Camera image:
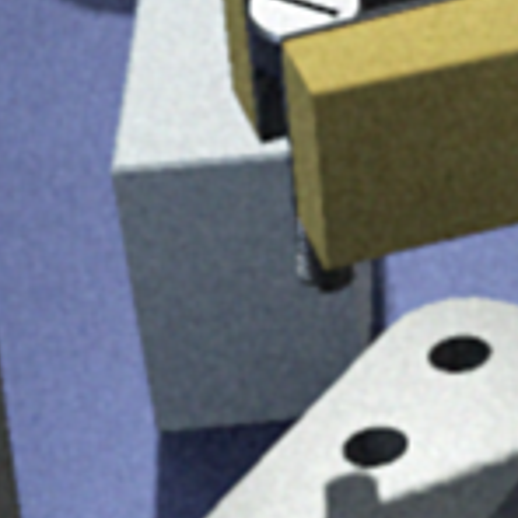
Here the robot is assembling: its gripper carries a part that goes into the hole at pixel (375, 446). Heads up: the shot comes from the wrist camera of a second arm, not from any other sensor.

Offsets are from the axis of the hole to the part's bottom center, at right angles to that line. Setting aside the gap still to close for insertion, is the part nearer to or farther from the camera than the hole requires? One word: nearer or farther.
farther
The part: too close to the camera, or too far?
Too far
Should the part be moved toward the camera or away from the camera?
toward the camera
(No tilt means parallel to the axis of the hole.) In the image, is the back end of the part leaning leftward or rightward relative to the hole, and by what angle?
Rightward, 2°
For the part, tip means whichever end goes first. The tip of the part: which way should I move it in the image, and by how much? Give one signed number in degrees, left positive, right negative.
-2°
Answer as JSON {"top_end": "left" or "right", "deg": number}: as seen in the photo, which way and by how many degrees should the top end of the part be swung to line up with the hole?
{"top_end": "left", "deg": 2}
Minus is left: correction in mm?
2.6 mm
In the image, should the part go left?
No
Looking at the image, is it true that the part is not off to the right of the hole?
Yes
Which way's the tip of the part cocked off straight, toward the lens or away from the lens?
Away
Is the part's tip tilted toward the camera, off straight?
No.
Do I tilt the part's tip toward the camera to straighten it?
Yes.
